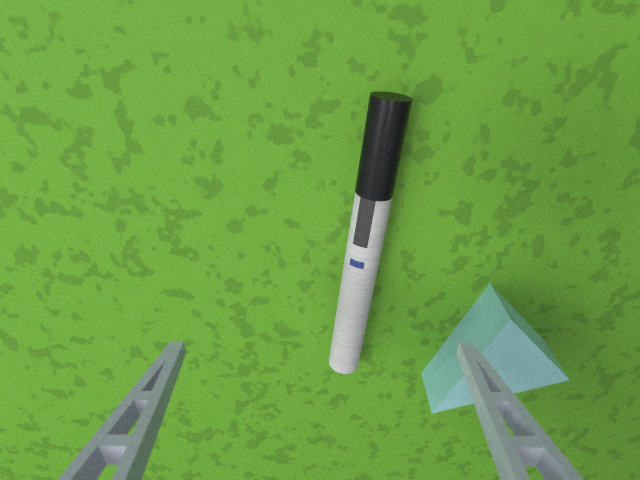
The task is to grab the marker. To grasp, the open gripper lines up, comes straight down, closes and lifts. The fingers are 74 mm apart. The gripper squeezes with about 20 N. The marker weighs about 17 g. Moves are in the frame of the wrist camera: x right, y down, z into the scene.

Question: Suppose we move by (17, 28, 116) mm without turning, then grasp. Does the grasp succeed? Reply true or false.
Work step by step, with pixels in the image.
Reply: Open fingertips: (284, 345) and (420, 345)
Their height above the table: 3 mm
Way in: clear.
The fingers overlap it by 13 mm from their tips.
Width at the pads: 16 mm
Once gripped, the pads press on it head-on.
Weight: about 17 g
Center of mass: (363, 252), 63 mm horizontally from the middle of where it's gripped
The pads can hold that.
Answer: true

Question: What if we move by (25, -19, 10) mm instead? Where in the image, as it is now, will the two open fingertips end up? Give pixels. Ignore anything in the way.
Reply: (281, 275) and (533, 276)

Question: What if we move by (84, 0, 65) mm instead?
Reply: (432, 308) and (607, 309)

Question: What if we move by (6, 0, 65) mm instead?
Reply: (247, 309) and (421, 309)

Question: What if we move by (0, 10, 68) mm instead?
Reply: (234, 331) and (406, 332)

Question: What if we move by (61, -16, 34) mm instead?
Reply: (390, 277) and (602, 277)

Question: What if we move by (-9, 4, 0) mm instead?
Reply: (152, 362) and (424, 362)

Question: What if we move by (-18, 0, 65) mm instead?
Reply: (190, 308) and (364, 309)
